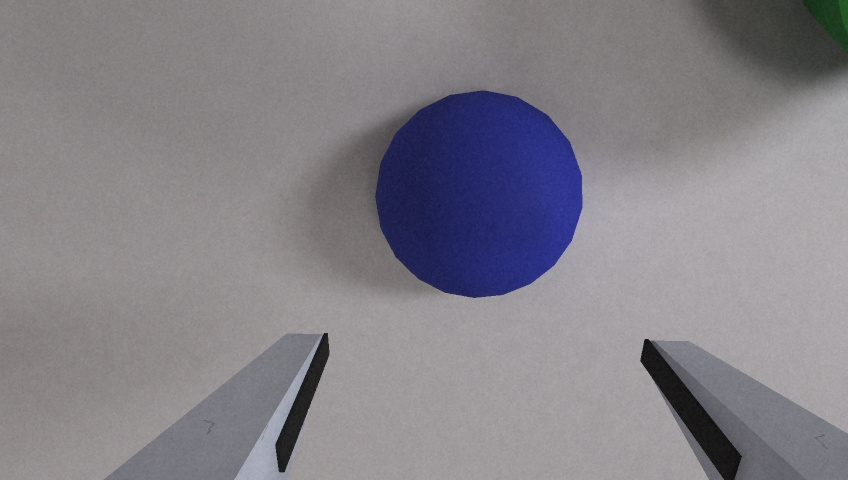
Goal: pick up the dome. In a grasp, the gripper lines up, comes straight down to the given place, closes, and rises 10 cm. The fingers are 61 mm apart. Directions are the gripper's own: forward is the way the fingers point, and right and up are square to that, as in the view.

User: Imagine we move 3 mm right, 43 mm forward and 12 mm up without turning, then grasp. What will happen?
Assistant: It slips out of the fingers as they lift.

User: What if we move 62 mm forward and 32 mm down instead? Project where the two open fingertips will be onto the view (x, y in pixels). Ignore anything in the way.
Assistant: (374, 323) and (550, 326)

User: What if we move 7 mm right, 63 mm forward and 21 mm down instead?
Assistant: (394, 293) and (574, 296)

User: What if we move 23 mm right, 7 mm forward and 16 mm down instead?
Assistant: (442, 387) and (720, 393)

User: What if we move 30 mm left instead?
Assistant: (180, 340) and (488, 346)
